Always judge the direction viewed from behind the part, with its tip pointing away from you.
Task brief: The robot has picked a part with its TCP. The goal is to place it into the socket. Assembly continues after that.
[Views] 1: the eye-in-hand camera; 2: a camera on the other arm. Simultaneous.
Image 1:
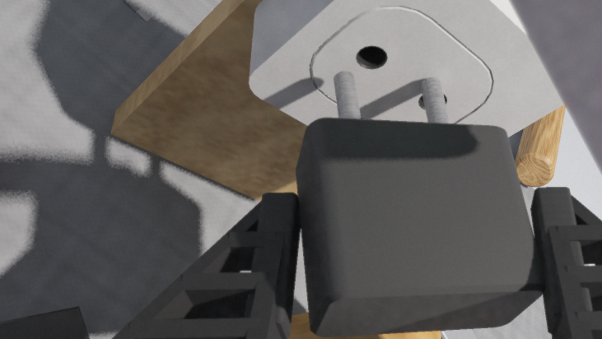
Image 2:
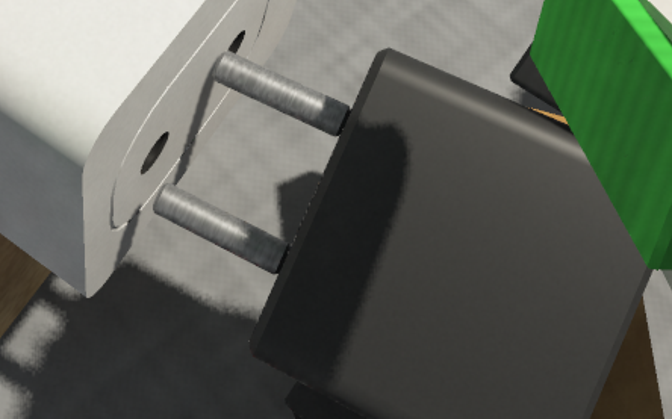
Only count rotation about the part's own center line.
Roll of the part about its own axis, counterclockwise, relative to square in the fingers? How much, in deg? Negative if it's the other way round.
-17
